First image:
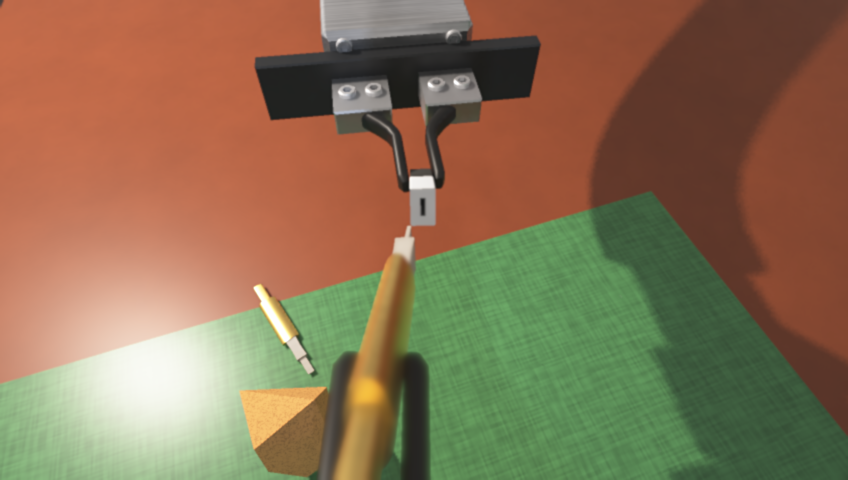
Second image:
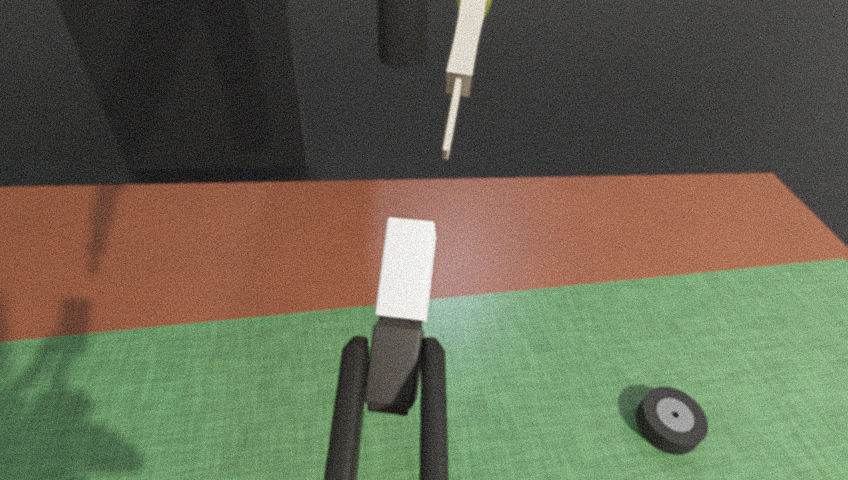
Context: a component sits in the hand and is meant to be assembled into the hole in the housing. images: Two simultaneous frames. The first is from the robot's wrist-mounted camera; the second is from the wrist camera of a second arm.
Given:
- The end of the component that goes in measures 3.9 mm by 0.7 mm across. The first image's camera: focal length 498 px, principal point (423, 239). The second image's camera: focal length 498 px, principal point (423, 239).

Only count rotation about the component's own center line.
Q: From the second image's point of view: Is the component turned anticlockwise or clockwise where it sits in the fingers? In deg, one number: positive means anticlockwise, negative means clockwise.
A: -4

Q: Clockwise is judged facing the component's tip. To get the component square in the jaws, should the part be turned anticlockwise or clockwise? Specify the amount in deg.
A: Anticlockwise, 4 deg

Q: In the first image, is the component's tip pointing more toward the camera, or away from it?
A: Away
